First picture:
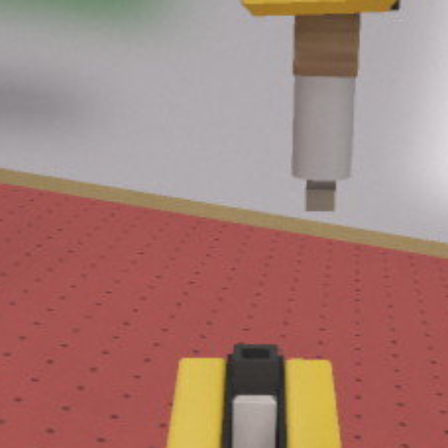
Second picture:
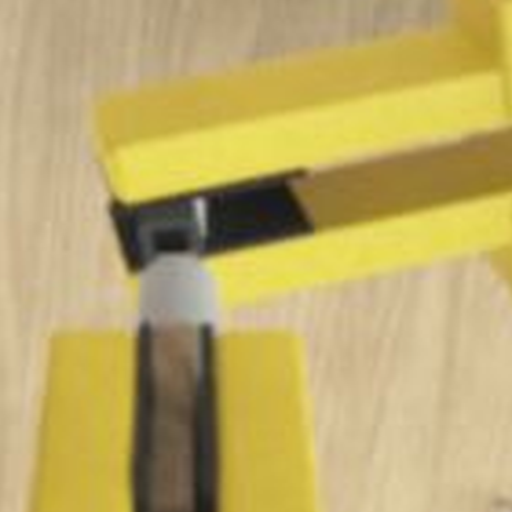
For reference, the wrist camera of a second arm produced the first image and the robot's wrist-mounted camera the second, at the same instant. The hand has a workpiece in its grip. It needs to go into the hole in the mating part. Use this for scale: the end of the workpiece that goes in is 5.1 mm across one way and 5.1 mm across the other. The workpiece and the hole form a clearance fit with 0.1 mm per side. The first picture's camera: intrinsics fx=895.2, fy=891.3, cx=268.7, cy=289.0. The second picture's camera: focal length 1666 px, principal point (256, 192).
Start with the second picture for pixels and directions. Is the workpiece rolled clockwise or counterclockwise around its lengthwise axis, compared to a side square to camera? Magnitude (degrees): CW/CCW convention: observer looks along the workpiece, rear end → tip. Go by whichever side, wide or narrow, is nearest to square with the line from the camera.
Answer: Hard to tell from this view: somewhere between 9.0 deg clockwise and 19.0 deg counterclockwise. A closer look or another angle would help.
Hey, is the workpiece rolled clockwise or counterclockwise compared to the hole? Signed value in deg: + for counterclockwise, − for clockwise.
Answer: -4.4
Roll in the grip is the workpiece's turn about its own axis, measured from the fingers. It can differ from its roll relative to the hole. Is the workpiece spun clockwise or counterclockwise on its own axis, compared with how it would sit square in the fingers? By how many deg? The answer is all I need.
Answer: Counterclockwise, 4.6 deg
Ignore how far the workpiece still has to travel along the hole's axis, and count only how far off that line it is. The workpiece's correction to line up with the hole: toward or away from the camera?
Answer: Away
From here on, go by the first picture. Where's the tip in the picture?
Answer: (320, 208)
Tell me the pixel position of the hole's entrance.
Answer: (255, 352)
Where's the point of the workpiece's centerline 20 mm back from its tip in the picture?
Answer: (324, 93)
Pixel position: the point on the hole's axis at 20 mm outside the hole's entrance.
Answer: (257, 251)
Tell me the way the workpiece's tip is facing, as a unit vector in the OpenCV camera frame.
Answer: [-0.02, 0.95, 0.32]
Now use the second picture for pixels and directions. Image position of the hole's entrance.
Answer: (170, 246)
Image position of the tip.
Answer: (179, 270)
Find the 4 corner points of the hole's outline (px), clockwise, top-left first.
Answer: (149, 232), (186, 227), (191, 259), (155, 264)
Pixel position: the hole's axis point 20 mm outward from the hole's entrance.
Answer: (168, 312)
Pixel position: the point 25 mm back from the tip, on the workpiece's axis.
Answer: (177, 371)
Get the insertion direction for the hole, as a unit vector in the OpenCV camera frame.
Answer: [-0.03, -0.42, 0.90]
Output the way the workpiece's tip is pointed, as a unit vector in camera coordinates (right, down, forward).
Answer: [-0.03, -0.42, 0.90]
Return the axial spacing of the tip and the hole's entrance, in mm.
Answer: 29 mm
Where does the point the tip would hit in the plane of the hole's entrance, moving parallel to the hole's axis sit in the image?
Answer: (181, 176)
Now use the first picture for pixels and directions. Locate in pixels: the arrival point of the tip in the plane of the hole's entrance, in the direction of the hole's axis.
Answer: (314, 360)
